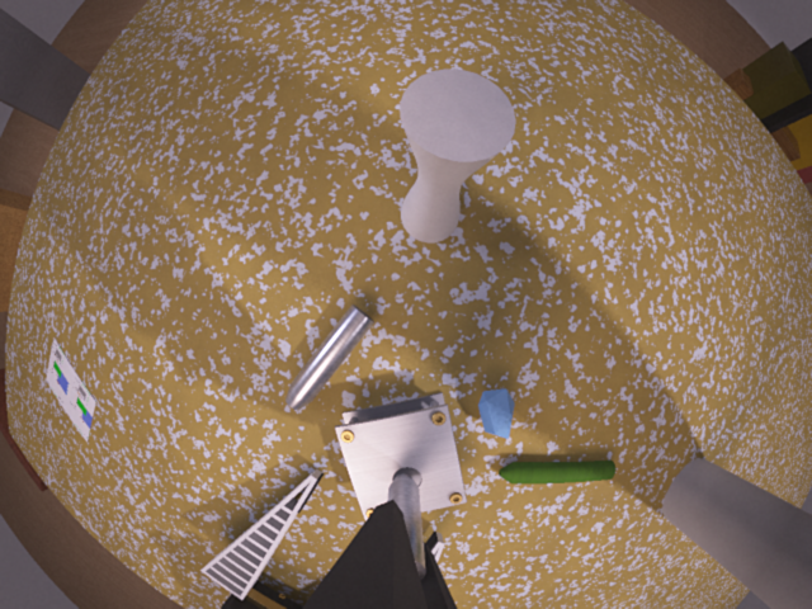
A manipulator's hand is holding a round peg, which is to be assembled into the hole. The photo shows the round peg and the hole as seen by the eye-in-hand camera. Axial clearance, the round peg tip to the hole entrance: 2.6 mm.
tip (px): (403,481)
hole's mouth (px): (407,479)
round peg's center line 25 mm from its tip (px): (403,509)
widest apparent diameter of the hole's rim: 30 px
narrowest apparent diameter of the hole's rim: 24 px
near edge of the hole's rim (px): (407,467)
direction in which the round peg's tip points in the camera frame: [0.00, 0.00, 1.00]
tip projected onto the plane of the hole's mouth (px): (403,479)
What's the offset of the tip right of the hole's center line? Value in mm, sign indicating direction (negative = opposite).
-1.8
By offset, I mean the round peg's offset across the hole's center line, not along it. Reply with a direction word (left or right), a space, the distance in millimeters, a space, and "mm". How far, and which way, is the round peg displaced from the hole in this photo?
left 1.8 mm
